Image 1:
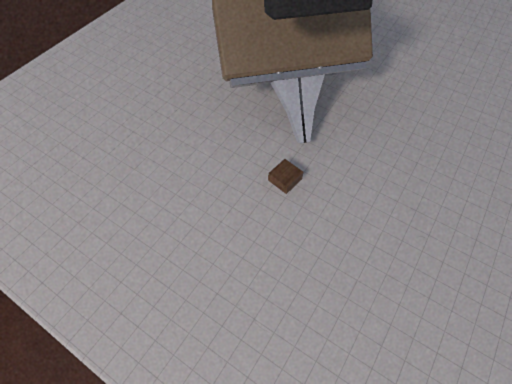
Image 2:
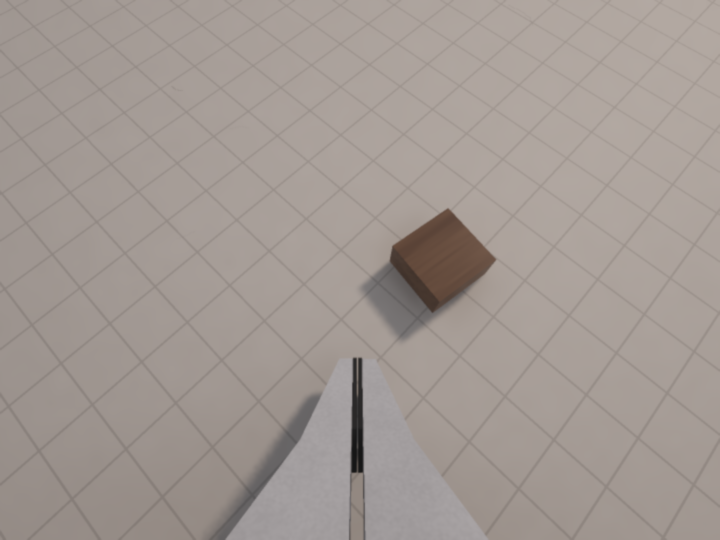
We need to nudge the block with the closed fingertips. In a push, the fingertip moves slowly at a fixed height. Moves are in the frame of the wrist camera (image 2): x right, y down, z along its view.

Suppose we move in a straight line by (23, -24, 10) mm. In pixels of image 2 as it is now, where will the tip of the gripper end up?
(438, 283)

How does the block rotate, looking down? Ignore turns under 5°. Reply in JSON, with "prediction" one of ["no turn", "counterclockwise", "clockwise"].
{"prediction": "counterclockwise"}

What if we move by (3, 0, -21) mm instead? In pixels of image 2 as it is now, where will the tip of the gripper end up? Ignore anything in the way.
(373, 404)

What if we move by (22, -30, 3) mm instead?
(439, 259)
